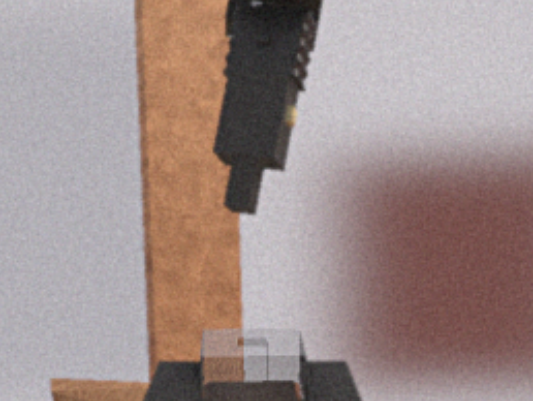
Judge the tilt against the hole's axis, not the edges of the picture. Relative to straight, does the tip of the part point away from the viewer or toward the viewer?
toward
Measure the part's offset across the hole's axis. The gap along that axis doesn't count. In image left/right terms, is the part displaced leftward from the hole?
Yes
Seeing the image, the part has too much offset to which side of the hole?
The left
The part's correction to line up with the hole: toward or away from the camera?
Toward
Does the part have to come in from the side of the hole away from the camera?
Yes
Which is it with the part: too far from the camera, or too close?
Too far from the camera, 2.1 mm.
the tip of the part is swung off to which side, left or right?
left
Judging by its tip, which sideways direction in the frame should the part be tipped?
Right
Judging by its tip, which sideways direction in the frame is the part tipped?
Left
